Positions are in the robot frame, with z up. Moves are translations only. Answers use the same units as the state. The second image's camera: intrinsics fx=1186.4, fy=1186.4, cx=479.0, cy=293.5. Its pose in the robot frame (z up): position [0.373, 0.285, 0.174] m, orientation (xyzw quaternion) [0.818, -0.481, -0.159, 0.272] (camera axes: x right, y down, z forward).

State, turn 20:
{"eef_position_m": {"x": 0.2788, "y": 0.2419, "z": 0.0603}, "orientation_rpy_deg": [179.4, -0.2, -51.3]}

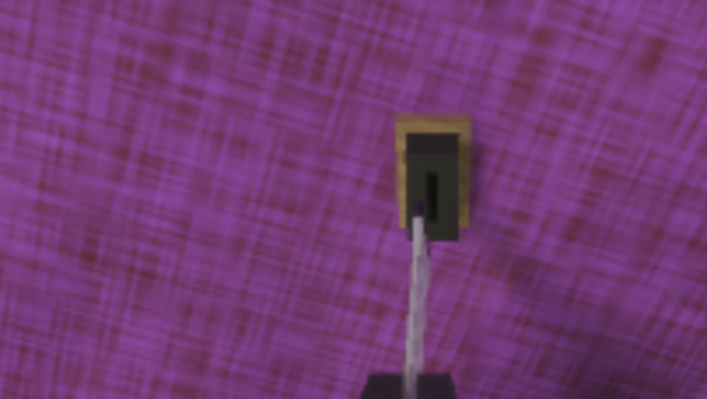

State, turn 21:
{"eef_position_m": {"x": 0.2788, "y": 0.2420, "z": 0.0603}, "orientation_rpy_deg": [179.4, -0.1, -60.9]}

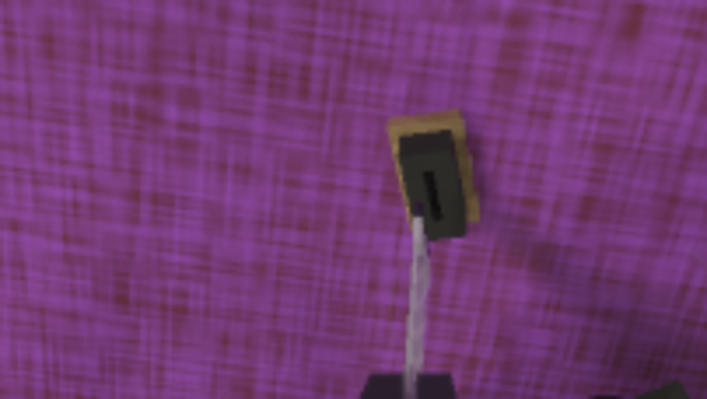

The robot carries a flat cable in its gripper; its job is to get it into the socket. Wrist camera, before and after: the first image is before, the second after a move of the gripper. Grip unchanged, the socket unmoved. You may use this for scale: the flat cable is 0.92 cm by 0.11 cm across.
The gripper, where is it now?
{"x": 0.2788, "y": 0.2420, "z": 0.0603}
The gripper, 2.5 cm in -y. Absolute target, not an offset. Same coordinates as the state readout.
{"x": 0.2788, "y": 0.2170, "z": 0.0603}
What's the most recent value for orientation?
[179.4, -0.1, -60.9]
